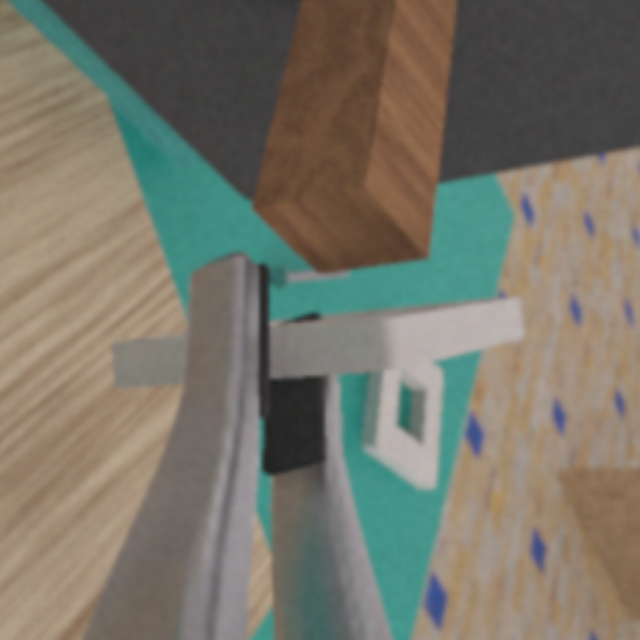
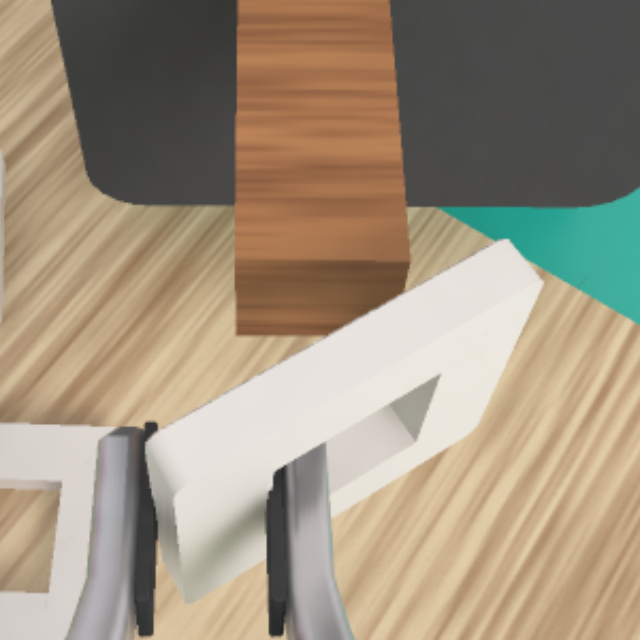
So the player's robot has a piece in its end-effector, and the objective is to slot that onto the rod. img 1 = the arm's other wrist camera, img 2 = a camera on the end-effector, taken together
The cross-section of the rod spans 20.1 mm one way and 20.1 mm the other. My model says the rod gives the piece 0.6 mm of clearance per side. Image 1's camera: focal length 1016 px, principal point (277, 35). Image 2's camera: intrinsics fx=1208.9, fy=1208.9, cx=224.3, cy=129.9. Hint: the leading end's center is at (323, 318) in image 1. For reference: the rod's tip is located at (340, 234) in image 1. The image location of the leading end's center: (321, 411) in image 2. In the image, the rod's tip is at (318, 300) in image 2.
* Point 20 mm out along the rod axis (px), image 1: (318, 357)
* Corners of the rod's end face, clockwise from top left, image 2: (234, 260), (410, 260), (393, 336), (236, 335)
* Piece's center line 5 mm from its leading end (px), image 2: (346, 448)
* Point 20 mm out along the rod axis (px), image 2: (323, 461)
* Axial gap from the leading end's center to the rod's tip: 14.0 mm
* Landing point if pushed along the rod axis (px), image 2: (318, 302)
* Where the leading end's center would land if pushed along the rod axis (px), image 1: (337, 234)
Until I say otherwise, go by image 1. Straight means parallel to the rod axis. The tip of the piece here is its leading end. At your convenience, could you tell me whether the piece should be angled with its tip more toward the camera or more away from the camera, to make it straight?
Away
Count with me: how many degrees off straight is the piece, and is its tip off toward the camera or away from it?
27 degrees, toward the camera.
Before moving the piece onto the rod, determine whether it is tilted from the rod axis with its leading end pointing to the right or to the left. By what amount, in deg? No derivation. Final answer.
17 degrees left
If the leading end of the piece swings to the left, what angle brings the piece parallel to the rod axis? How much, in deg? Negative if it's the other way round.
-17
